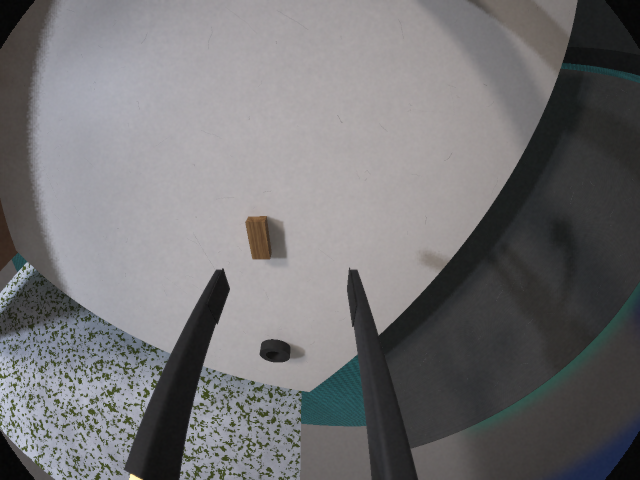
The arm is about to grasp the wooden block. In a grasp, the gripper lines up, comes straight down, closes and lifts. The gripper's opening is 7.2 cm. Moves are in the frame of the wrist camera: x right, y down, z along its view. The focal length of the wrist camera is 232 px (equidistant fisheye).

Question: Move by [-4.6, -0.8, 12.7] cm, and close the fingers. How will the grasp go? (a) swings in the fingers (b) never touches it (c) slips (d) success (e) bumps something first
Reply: d

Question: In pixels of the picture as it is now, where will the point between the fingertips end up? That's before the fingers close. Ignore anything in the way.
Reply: [261, 253]

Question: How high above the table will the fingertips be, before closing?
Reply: 0.9 cm

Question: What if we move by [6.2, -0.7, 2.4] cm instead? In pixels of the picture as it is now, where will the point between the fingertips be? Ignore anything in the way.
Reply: [381, 263]

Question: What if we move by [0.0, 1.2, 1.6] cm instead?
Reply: [289, 293]

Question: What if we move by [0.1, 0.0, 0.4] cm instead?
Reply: [288, 278]

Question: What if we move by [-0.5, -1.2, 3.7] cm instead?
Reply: [285, 255]

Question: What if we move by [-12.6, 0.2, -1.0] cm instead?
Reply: [117, 274]

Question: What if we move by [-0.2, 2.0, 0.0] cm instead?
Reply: [282, 312]

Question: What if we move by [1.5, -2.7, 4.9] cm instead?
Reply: [313, 234]
